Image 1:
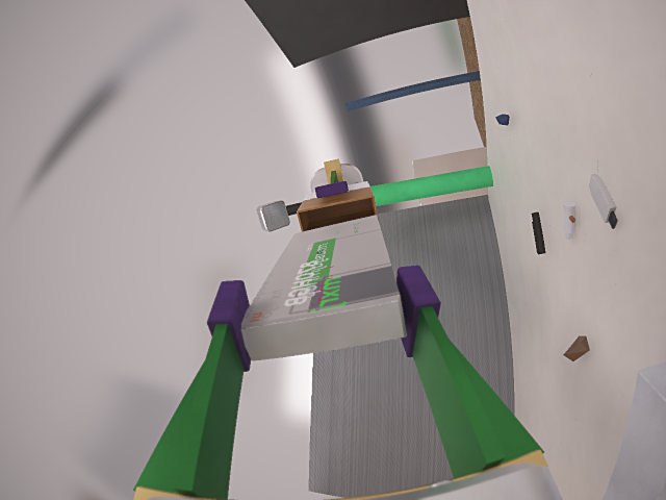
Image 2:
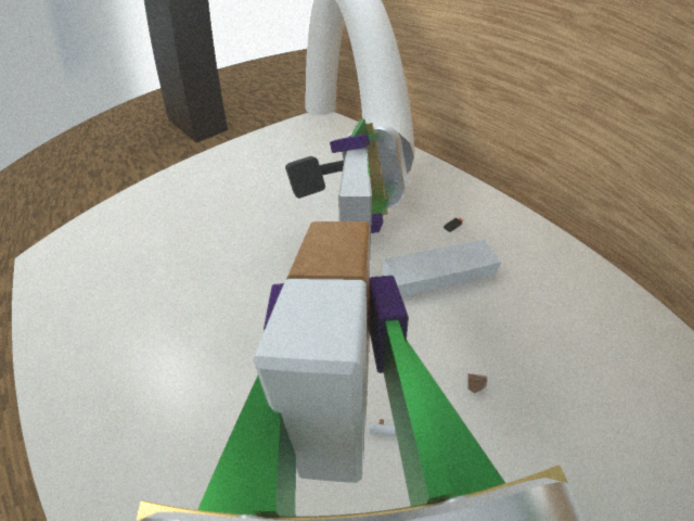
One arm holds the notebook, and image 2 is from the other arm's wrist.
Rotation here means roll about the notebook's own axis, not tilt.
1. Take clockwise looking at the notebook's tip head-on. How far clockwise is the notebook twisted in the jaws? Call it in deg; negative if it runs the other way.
11
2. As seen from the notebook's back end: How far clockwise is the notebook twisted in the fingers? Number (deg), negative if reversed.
-11
